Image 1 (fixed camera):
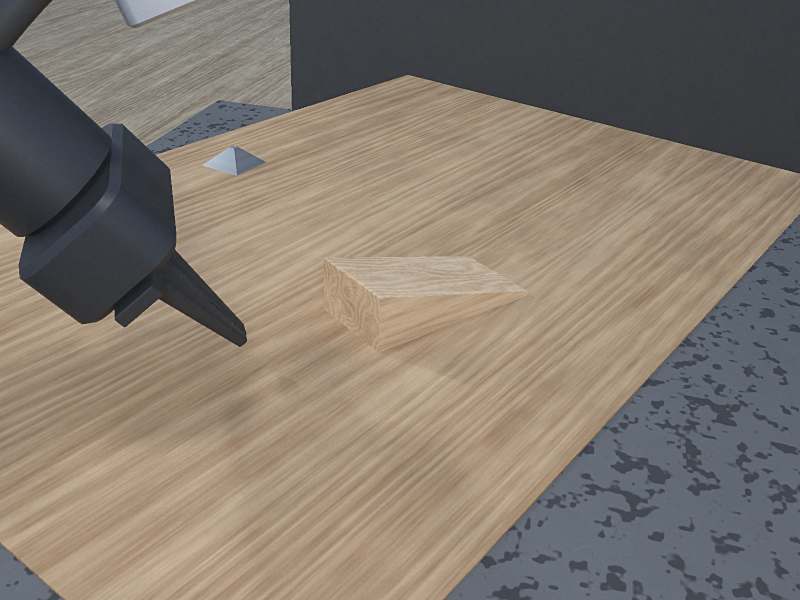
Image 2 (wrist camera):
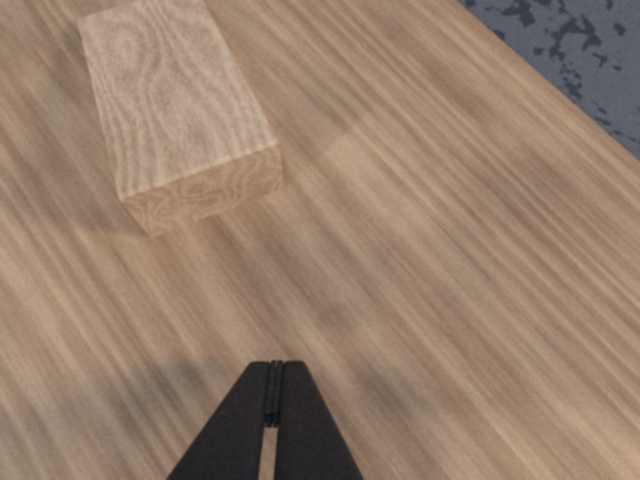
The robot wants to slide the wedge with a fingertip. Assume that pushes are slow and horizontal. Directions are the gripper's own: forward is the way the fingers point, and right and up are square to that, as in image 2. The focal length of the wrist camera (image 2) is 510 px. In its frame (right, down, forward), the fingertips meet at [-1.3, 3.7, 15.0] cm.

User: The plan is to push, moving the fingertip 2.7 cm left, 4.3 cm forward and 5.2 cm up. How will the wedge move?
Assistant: It slides along with almost no turn.

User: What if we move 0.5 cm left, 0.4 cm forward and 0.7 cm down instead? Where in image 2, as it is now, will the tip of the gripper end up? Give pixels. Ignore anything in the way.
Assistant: [261, 381]

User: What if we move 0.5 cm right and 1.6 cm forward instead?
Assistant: [296, 339]
